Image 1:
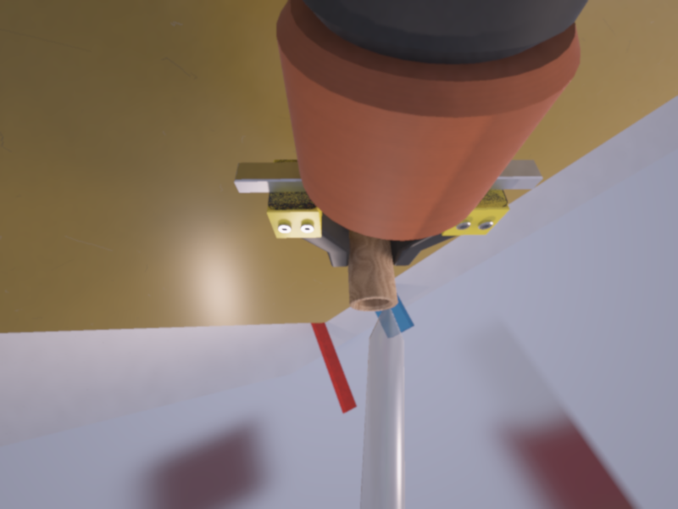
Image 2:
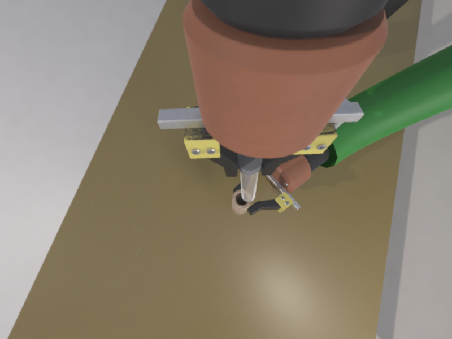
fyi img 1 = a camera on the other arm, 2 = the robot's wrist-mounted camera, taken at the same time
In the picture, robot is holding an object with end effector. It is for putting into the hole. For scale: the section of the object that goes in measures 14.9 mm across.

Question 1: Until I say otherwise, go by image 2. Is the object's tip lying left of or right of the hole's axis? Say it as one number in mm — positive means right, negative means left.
6.7
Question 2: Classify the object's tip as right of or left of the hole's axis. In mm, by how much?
Right, 6.7 mm
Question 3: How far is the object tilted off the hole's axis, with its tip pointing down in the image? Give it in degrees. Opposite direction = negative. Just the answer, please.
5
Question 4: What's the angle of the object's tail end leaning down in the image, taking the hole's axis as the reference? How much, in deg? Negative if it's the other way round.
-5
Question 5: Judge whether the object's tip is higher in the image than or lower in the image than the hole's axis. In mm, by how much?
Lower, 1.8 mm
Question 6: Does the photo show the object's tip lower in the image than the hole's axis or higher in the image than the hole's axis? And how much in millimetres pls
Lower, 1.8 mm
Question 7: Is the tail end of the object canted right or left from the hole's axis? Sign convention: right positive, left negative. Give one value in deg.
-5
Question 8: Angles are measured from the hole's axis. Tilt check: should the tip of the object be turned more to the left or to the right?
left
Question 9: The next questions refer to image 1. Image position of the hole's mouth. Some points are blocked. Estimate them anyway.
x=373, y=304
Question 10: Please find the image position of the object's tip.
x=387, y=309
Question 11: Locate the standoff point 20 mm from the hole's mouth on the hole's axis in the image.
x=377, y=348
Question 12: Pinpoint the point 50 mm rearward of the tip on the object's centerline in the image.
x=383, y=440
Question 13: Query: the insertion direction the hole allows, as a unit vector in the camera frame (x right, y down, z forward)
[-0.02, -0.88, 0.47]
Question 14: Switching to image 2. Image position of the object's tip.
x=248, y=199
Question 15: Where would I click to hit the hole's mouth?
x=242, y=198
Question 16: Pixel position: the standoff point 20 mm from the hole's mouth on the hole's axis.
x=243, y=194
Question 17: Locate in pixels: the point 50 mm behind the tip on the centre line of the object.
x=248, y=181
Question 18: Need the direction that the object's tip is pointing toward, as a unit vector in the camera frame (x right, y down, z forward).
[0.10, 0.48, 0.87]
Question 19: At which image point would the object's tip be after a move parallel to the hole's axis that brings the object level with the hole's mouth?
x=247, y=200
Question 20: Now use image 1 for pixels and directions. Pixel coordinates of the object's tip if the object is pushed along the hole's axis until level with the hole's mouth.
x=386, y=301
